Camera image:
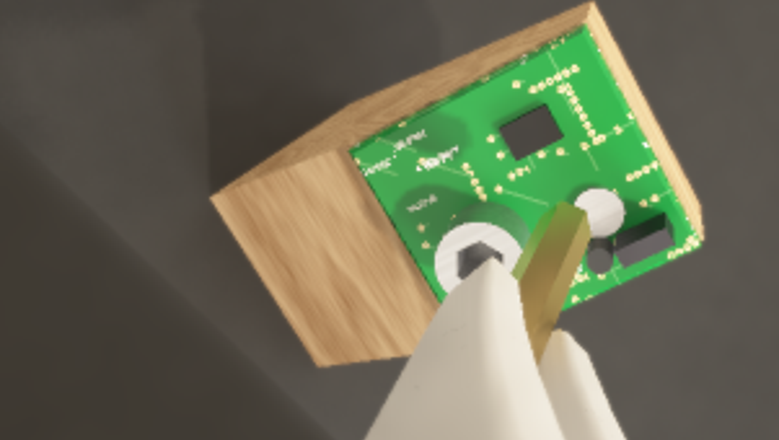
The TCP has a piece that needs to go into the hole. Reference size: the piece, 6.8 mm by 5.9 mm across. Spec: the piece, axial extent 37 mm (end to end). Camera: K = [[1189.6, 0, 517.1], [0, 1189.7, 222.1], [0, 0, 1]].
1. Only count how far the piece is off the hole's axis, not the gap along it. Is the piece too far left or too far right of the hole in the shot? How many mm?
Right, 9.5 mm

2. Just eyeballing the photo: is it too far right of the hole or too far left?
It's too far right.

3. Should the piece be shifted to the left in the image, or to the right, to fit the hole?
It should be shifted to the left.

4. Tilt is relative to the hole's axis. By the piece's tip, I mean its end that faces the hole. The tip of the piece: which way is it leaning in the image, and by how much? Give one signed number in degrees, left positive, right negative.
-5°

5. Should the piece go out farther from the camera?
Yes

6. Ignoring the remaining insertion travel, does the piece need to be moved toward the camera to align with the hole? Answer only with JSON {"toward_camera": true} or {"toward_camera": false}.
{"toward_camera": false}

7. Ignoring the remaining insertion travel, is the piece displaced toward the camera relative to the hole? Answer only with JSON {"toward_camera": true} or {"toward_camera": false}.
{"toward_camera": true}

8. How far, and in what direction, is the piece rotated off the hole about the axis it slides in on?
13 degrees counterclockwise

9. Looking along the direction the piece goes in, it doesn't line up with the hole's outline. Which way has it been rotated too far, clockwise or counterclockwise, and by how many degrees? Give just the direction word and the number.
counterclockwise 13

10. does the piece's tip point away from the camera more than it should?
no
